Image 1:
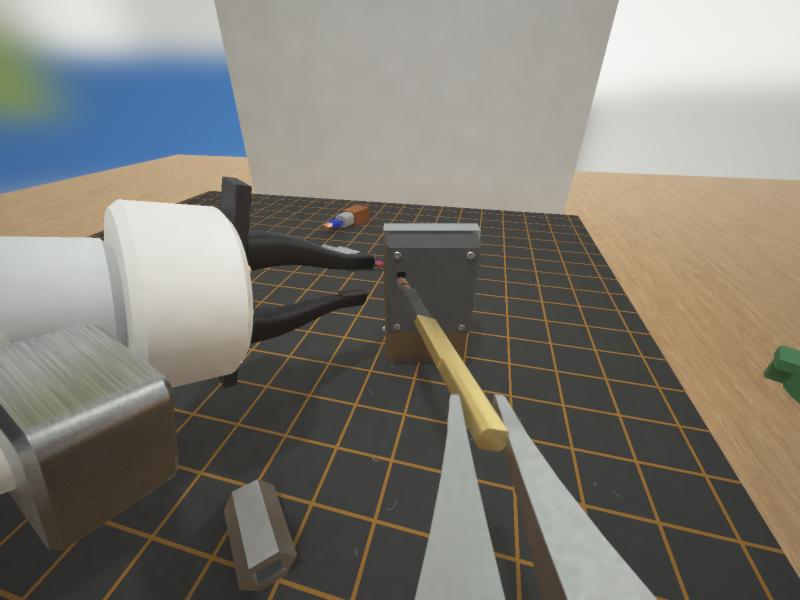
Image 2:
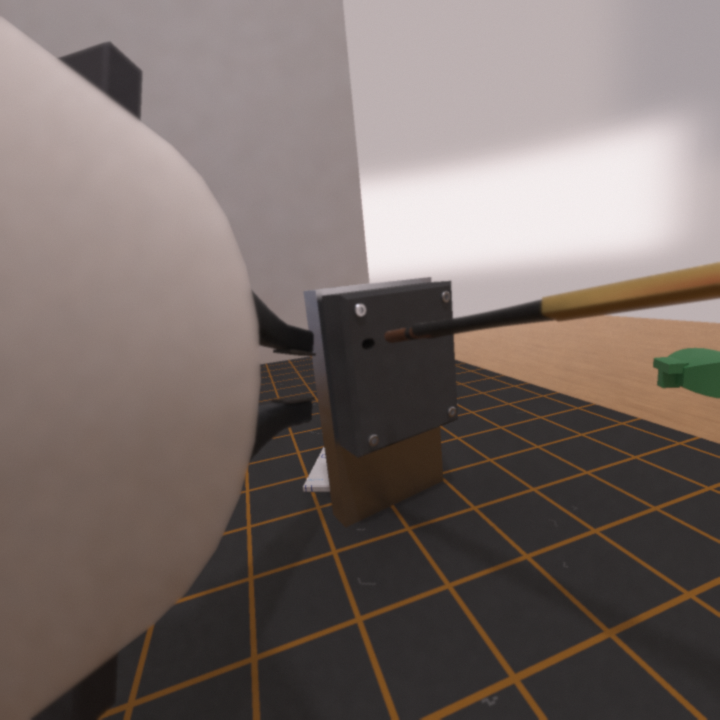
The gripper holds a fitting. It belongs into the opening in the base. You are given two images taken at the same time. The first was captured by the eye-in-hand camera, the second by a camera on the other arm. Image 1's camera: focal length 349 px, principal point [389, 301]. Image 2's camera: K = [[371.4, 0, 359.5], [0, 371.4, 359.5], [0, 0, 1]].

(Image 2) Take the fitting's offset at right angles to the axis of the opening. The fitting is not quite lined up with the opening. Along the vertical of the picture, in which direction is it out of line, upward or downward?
Upward

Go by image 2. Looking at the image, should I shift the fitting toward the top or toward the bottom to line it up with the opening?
Shift it toward the bottom of the image.

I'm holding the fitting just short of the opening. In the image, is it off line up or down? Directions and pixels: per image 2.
up

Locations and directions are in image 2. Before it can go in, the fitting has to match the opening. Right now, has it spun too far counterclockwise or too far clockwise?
clockwise

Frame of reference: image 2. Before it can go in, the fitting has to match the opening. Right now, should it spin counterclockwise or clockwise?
counterclockwise

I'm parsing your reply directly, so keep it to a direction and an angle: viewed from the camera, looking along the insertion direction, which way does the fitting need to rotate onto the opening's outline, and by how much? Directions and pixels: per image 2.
counterclockwise 19.7°

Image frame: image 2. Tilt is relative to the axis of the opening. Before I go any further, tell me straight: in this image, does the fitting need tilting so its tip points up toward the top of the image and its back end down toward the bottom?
Yes

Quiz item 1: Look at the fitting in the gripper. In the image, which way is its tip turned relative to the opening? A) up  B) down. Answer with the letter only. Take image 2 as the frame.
B

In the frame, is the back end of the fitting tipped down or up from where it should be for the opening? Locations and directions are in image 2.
up

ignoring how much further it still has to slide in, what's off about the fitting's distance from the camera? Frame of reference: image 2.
it's too close

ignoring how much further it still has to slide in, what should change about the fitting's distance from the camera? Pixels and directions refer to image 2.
make it farther

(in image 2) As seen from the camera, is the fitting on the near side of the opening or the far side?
near

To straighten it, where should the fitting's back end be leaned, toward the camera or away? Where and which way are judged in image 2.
It should be leaned toward the camera.

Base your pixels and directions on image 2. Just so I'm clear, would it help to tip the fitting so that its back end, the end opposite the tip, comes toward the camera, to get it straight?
Yes

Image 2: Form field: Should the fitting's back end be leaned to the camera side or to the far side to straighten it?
The back end should be leaned 6.6° to the camera side.

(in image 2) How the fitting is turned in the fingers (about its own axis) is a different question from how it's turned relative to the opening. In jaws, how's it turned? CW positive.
+18.9°

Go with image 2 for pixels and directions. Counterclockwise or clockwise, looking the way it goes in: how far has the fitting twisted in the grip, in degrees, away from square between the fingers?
clockwise, 18.9 degrees
